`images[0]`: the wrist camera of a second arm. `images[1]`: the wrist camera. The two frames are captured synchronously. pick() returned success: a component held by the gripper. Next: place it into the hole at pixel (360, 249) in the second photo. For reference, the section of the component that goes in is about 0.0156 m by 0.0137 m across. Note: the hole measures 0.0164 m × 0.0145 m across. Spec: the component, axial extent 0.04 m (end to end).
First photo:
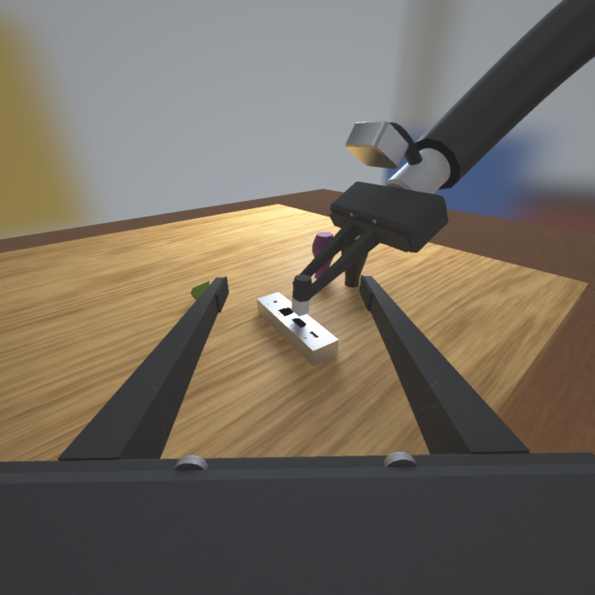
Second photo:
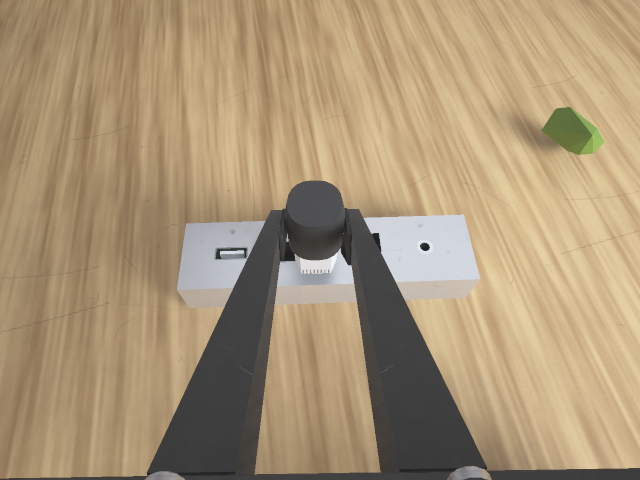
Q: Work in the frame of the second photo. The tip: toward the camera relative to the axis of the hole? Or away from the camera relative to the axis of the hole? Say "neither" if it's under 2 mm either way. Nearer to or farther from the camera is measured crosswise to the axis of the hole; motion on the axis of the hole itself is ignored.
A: toward

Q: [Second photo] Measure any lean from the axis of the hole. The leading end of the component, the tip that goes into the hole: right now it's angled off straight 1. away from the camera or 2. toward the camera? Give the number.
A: 1

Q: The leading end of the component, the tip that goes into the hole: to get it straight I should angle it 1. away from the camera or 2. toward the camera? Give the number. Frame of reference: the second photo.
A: 2
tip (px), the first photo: (300, 312)
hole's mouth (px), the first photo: (286, 311)
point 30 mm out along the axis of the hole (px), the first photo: (285, 287)
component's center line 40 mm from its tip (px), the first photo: (303, 277)
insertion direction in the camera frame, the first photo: [0.01, 0.87, 0.49]
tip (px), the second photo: (315, 256)
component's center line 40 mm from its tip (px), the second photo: (314, 203)
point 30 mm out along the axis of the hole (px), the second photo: (368, 206)
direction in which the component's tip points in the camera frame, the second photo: [0.00, 0.44, 0.90]
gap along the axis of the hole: 6.5 mm
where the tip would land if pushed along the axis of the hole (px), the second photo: (315, 264)
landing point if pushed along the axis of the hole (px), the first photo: (300, 317)

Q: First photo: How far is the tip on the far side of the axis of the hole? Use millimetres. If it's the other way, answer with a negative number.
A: -12.4

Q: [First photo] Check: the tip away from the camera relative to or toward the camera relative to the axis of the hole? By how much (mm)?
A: toward, 12.4 mm

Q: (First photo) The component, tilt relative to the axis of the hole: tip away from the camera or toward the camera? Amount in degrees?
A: toward, 2 degrees
